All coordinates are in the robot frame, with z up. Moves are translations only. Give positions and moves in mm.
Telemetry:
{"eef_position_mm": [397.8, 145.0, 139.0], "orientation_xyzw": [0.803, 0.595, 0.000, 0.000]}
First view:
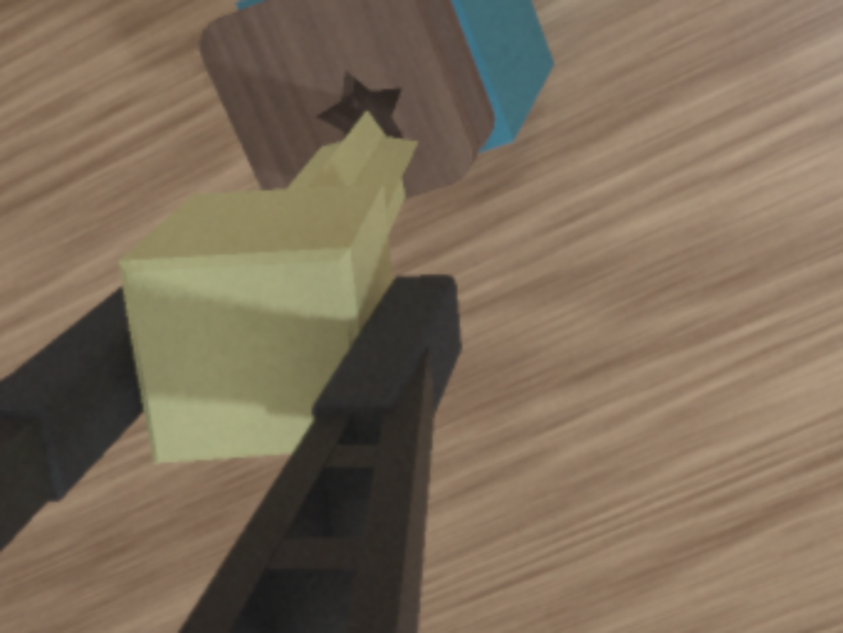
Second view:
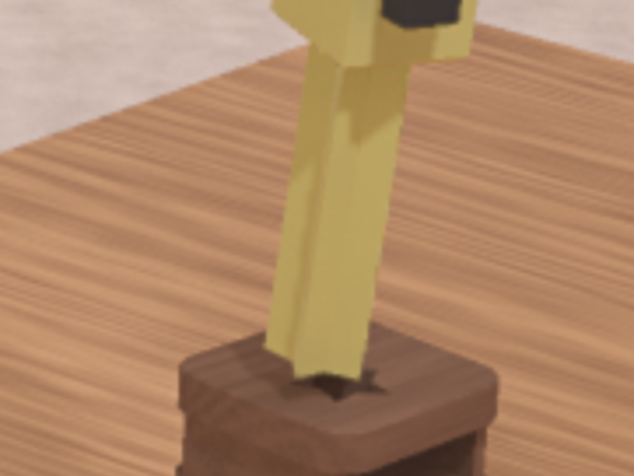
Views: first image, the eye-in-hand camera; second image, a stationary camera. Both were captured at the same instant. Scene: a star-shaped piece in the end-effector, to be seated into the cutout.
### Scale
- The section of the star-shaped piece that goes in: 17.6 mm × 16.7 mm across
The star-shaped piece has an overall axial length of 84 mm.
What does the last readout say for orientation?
[0.803, 0.595, 0.000, 0.000]

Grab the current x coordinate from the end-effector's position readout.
397.8 mm
